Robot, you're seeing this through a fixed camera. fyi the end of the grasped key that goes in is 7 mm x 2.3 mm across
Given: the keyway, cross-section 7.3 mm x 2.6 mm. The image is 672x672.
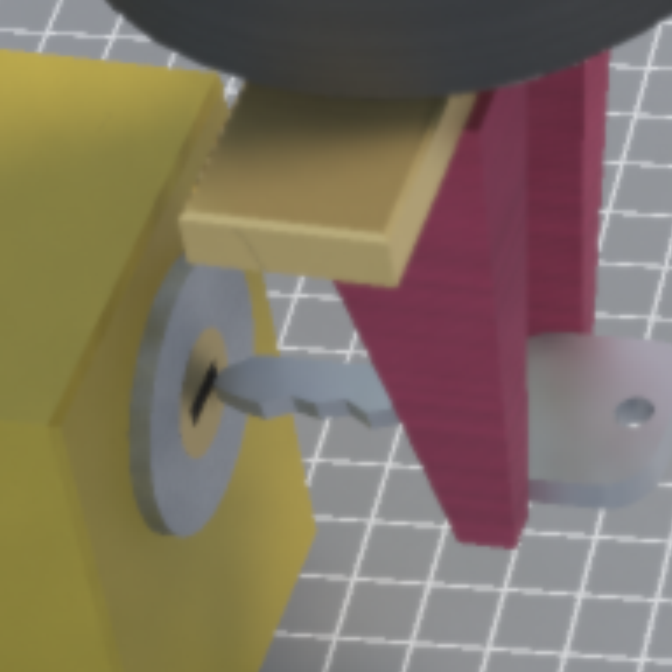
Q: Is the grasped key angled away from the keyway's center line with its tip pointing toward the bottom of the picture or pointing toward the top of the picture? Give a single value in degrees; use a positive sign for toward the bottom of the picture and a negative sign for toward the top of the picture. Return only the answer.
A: 1.4
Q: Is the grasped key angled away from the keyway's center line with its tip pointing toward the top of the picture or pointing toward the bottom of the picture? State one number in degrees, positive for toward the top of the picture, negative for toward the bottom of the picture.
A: -1.4
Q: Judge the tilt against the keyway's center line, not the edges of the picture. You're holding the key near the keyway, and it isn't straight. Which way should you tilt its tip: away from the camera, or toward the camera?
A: toward
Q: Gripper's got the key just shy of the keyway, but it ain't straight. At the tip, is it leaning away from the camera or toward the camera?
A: Away
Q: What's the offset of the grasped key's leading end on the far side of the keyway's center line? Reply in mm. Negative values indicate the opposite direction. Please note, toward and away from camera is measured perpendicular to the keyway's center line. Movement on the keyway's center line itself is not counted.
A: 3.5
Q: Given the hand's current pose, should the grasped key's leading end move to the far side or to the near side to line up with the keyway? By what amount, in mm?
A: near side, 3.5 mm
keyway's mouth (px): (203, 392)
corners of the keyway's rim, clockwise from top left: (213, 357), (217, 375), (193, 428), (189, 410)
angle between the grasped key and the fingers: 84.0°
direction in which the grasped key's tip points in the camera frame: [-0.96, -0.07, 0.27]
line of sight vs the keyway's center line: 70.8°
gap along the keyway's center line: 0.3 mm
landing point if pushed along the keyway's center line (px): (216, 384)
